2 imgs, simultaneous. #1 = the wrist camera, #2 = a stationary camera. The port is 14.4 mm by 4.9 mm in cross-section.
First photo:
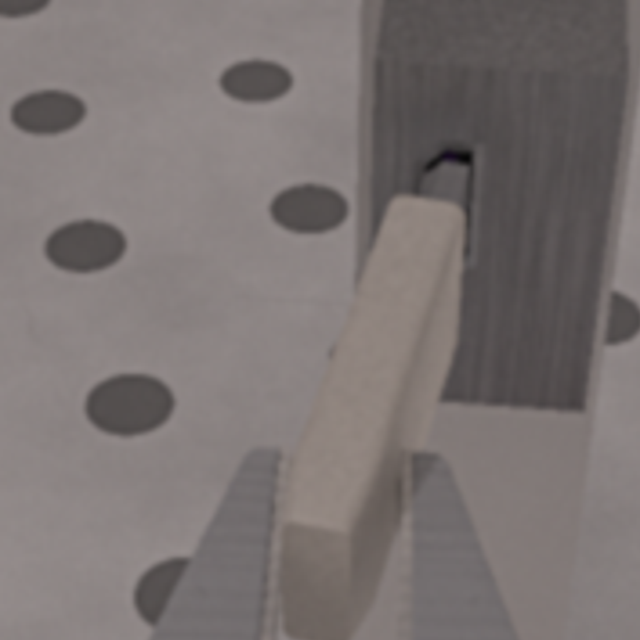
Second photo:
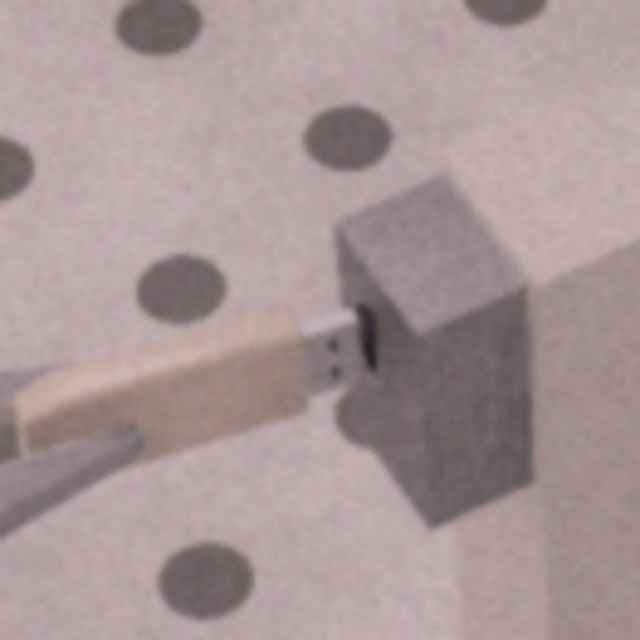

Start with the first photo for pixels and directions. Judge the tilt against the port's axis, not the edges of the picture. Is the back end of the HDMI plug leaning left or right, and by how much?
Left, 9°

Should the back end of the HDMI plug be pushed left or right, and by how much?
Right, 9°
